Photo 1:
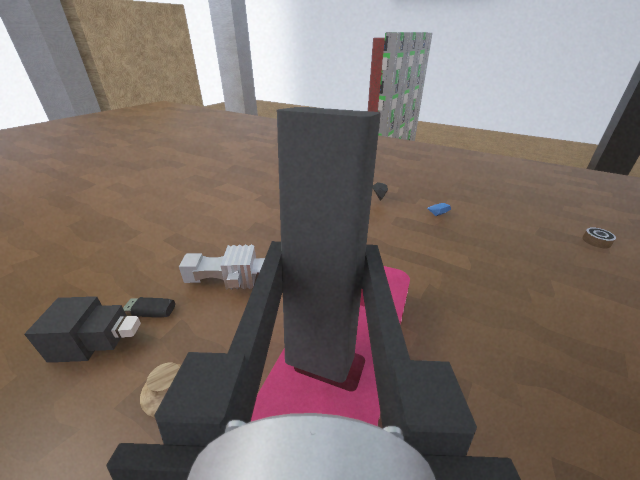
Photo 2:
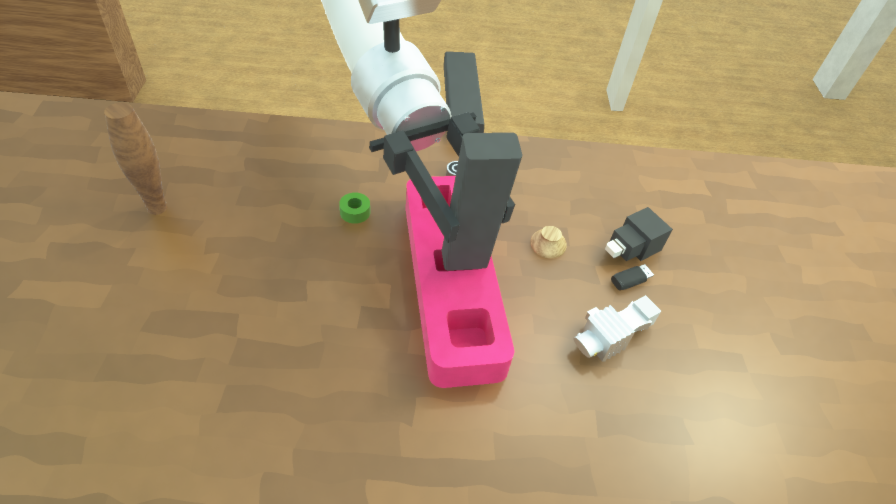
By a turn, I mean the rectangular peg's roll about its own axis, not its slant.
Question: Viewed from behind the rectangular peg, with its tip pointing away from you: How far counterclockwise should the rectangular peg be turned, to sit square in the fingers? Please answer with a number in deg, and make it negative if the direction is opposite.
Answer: +20
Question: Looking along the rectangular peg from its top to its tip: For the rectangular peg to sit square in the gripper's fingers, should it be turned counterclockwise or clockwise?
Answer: counterclockwise
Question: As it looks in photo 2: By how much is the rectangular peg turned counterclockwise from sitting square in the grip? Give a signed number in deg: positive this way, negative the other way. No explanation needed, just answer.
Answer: -20
